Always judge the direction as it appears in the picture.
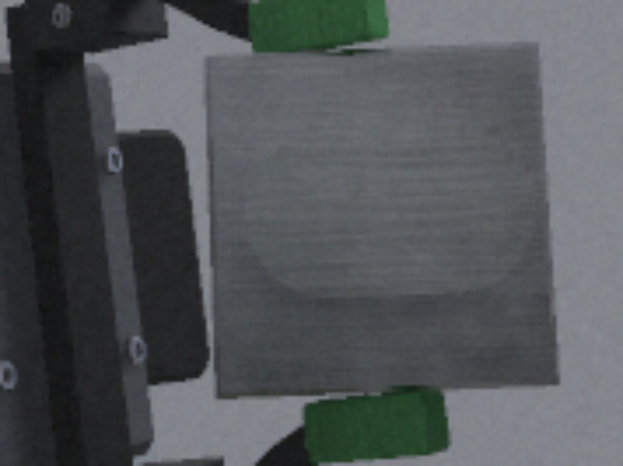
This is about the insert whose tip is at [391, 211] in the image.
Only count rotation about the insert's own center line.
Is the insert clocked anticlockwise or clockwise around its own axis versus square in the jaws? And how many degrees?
5.7° clockwise
